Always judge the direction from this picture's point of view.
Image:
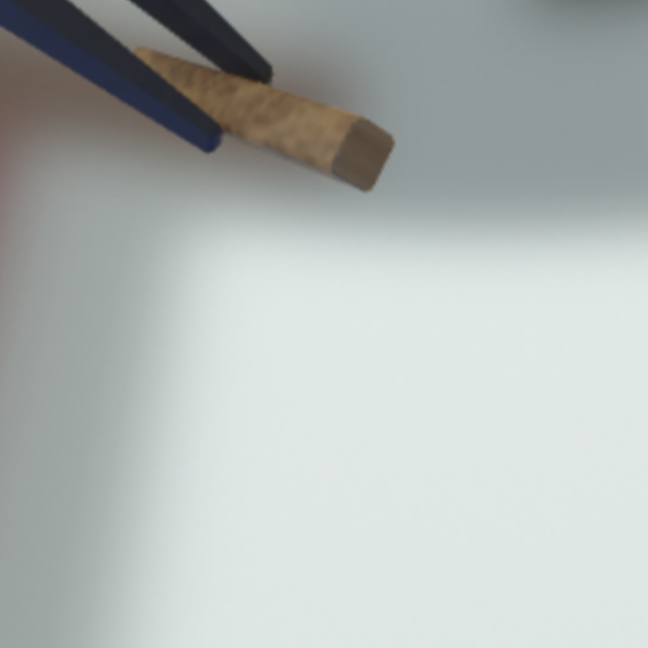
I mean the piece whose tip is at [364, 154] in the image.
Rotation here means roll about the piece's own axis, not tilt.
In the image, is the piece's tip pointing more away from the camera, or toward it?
Toward
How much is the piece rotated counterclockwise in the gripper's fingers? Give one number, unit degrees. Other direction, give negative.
18.0
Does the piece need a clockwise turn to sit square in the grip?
Yes
